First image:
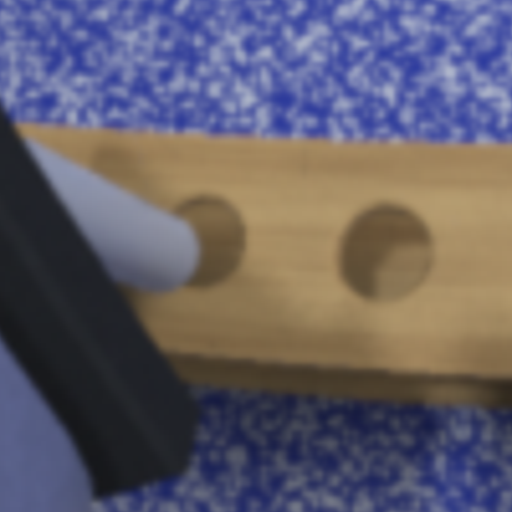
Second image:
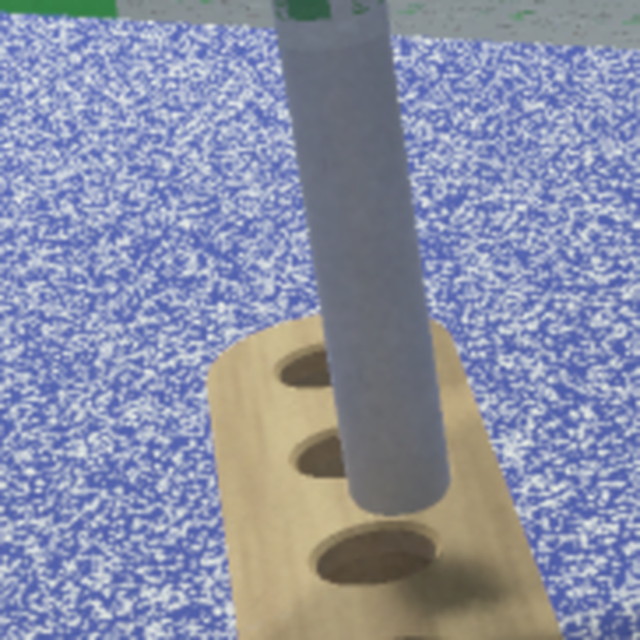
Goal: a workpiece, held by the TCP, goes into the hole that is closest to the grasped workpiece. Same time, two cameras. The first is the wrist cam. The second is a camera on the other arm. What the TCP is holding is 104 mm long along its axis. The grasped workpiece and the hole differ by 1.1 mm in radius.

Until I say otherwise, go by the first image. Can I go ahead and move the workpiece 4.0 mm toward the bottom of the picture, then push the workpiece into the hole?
No. That move goes the wrong way. Shift the workpiece 4.0 mm toward the top of the picture. Then slide it straight in.
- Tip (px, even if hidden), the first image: (164,255)
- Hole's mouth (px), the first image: (196,241)
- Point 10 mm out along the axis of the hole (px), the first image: (168,225)
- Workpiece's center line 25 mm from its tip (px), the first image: (77,214)
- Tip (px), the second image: (401,493)
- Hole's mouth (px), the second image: (375,552)
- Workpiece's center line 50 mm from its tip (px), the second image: (335,44)
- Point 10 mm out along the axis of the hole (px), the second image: (361,469)
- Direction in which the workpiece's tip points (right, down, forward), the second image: [0.14, 0.88, 0.45]
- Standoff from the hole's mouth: 7.1 mm
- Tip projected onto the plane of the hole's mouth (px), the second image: (410,551)
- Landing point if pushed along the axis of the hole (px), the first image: (184,266)

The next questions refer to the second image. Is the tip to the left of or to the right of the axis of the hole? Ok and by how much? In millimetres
Right, 3.8 mm
